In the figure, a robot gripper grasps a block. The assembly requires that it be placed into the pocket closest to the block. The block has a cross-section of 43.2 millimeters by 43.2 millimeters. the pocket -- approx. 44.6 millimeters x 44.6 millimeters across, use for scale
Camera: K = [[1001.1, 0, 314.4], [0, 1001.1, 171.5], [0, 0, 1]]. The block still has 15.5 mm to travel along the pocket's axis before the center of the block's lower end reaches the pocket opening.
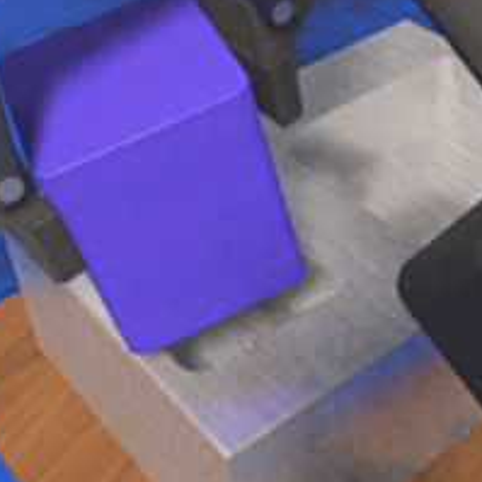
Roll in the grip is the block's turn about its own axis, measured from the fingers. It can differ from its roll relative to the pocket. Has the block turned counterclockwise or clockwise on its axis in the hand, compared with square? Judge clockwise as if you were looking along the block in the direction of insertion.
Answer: clockwise

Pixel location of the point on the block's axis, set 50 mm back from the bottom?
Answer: [124, 95]

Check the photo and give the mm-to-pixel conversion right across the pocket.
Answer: 4.0

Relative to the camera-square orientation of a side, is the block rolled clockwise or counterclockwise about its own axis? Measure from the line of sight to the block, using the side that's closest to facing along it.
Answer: counterclockwise

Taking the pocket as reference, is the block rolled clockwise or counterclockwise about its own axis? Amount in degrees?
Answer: clockwise, 16°

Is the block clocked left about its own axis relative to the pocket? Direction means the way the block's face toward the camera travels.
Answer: yes

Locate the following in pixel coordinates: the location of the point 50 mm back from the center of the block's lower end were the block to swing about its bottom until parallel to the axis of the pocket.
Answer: [161, 72]

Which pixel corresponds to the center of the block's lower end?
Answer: [192, 255]

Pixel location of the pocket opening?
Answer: [218, 276]

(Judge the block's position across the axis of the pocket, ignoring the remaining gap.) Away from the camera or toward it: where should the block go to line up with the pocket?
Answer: Away from it

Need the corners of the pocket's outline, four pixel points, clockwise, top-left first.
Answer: [97, 273], [238, 198], [343, 280], [194, 372]

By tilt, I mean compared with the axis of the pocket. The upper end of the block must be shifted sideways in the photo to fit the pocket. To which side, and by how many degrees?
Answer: Right, 9°

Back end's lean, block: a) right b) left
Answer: b

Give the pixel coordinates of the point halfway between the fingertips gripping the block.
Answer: [157, 168]

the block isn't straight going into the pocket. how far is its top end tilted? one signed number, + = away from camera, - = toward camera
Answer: -6°

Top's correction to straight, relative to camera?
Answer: 6° away from the camera.

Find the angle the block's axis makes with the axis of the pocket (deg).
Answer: 11°
